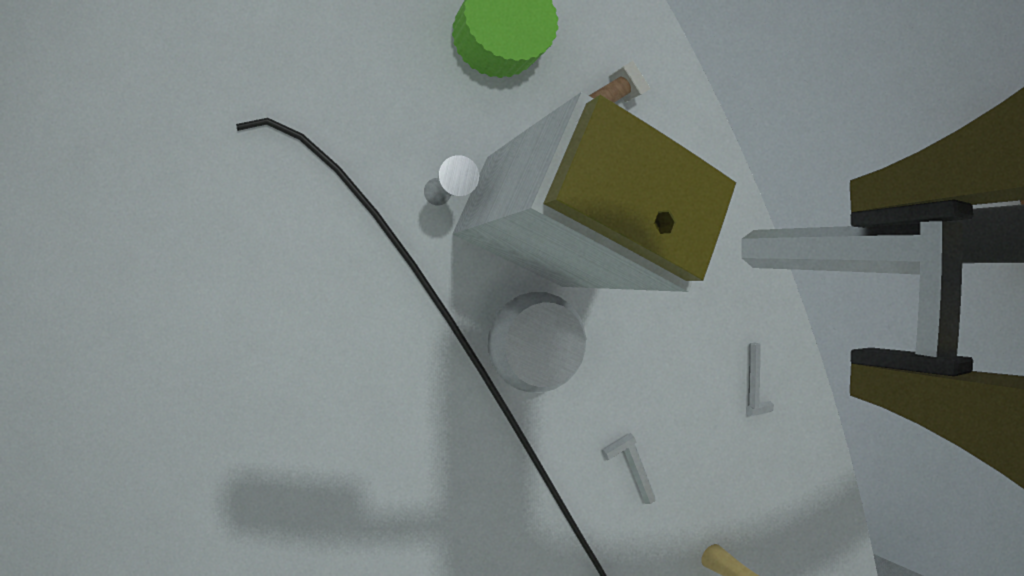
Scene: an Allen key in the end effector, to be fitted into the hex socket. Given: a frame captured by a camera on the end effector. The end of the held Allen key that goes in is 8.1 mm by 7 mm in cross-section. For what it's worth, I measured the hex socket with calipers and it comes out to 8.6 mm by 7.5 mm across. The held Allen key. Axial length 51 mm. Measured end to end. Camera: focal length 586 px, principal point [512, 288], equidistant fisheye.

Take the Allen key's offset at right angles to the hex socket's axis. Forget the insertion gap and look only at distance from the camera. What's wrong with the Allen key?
Too close to the camera.
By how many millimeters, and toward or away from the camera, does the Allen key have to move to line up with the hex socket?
27.4 mm away from the camera.
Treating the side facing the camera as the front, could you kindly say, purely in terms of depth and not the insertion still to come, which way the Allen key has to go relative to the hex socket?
Toward the back
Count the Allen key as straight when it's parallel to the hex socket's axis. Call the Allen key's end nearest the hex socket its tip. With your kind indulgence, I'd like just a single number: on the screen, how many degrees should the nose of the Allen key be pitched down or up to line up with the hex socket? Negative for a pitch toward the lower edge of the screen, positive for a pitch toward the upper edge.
-2°
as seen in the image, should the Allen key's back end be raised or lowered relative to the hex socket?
it should be raised.
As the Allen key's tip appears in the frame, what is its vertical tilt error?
Tip tilted up
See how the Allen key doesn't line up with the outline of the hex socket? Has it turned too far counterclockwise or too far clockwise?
counterclockwise
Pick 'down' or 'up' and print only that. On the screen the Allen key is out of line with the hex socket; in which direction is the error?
down
